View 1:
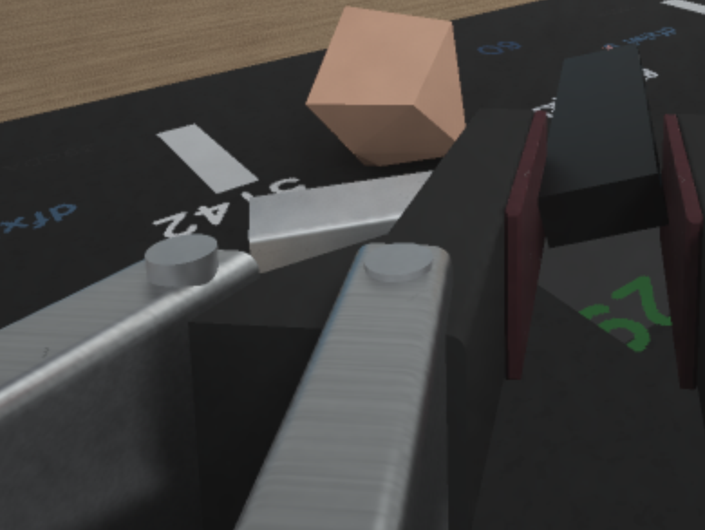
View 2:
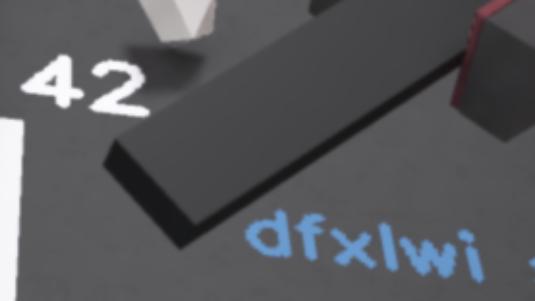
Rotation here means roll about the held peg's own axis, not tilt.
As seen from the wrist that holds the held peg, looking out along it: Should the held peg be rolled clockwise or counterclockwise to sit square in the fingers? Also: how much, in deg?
clockwise, 14°
